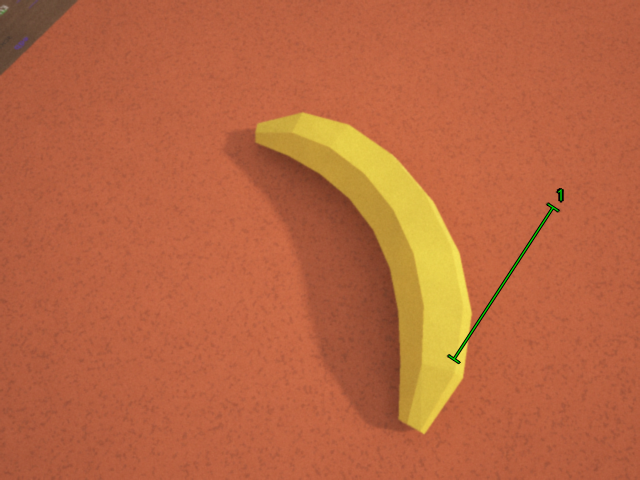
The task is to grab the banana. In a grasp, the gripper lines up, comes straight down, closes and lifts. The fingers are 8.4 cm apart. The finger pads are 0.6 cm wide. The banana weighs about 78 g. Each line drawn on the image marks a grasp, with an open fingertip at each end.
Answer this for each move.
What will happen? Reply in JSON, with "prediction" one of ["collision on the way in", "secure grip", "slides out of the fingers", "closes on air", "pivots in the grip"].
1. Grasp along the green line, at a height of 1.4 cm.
{"prediction": "collision on the way in"}
